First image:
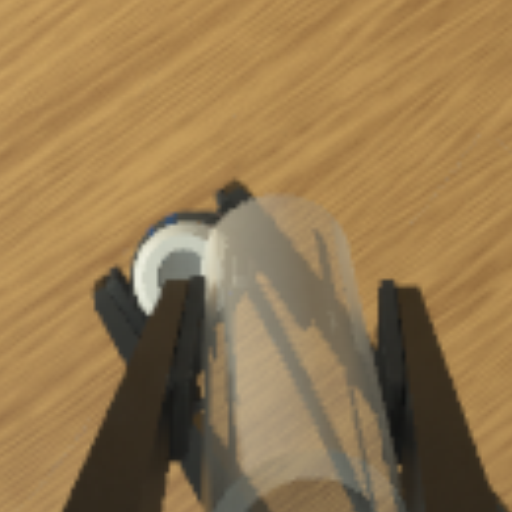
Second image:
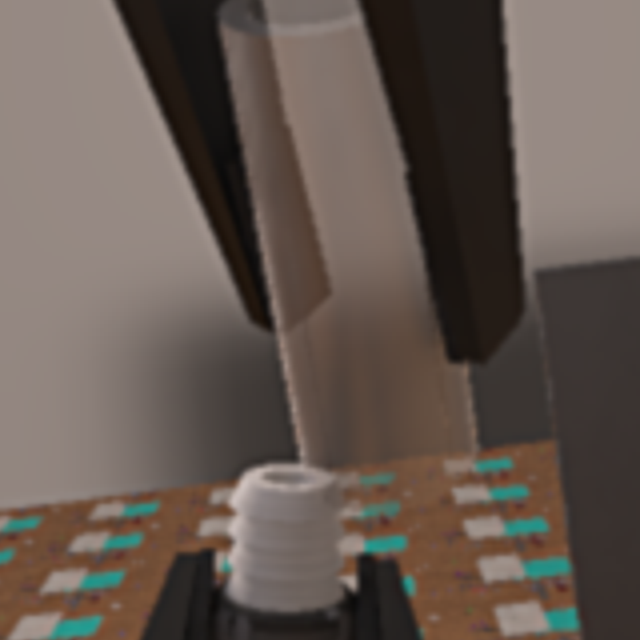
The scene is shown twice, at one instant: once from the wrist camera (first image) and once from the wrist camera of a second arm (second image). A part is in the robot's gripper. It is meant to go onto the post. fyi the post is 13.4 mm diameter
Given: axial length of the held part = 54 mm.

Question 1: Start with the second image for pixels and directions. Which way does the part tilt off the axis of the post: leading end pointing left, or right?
Right

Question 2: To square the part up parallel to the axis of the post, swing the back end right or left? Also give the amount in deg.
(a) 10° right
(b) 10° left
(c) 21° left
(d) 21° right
a

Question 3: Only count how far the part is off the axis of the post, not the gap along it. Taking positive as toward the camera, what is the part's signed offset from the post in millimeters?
+5.6 mm

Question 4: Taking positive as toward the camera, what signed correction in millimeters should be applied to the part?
-5.6 mm

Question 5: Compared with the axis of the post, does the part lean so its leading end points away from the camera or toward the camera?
Away

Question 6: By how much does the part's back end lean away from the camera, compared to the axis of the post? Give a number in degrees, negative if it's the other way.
-24
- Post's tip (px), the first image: (182, 275)
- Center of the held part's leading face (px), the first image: (276, 263)
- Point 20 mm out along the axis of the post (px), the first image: (169, 283)
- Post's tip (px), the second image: (289, 477)
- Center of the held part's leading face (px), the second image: (390, 455)
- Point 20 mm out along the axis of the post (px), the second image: (297, 300)
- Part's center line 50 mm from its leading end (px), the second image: (323, 34)
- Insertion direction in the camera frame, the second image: [-0.04, 1.00, -0.05]
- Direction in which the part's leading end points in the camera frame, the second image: [0.14, 0.93, 0.35]
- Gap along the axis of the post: 4.2 mm
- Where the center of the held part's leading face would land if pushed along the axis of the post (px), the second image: (388, 494)
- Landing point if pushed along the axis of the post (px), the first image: (276, 262)

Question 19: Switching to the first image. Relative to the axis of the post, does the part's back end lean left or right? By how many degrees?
Right, 4°

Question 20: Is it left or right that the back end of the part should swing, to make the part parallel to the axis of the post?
Left
